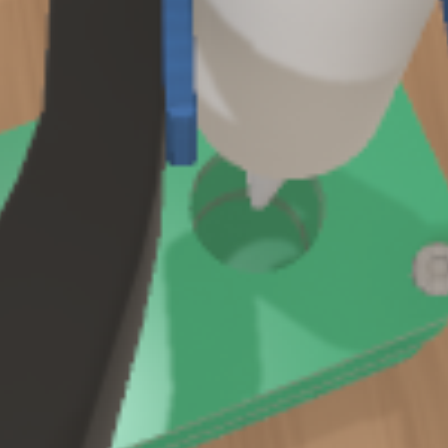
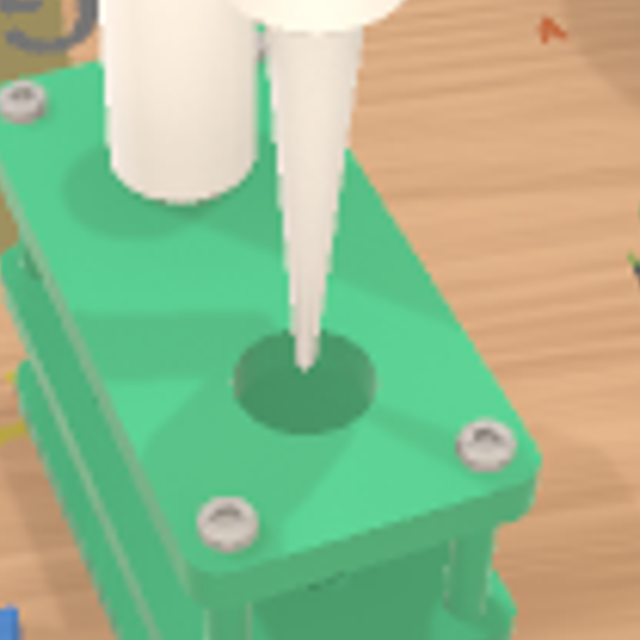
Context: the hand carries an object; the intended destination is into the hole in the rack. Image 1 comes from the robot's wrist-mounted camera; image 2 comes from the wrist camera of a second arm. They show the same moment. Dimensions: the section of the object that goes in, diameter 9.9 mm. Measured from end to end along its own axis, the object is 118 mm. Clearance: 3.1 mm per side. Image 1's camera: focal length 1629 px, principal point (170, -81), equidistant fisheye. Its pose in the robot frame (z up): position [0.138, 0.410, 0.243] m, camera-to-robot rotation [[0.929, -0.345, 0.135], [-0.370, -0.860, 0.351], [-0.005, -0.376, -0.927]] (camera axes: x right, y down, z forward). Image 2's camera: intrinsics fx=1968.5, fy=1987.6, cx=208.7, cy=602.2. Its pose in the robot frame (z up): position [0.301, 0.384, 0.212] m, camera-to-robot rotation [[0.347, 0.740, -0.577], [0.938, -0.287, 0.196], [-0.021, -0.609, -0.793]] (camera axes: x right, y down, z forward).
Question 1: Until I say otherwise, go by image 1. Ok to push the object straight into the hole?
Yes. It's lined up and straight, so push it straight in.
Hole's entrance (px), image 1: (257, 205)
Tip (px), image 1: (259, 200)
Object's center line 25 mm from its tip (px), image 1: (271, 148)
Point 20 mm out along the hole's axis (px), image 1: (266, 166)
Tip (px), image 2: (305, 361)
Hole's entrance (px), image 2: (304, 380)
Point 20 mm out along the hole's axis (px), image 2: (308, 242)
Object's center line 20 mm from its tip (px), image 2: (309, 221)
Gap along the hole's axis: 3.0 mm
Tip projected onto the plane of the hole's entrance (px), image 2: (304, 381)
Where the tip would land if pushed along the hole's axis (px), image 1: (257, 206)
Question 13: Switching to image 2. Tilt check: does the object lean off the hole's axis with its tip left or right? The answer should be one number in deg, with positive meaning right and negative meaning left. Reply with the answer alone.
0
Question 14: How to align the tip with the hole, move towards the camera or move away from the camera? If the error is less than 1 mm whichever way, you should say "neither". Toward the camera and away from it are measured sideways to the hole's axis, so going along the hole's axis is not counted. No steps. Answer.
neither
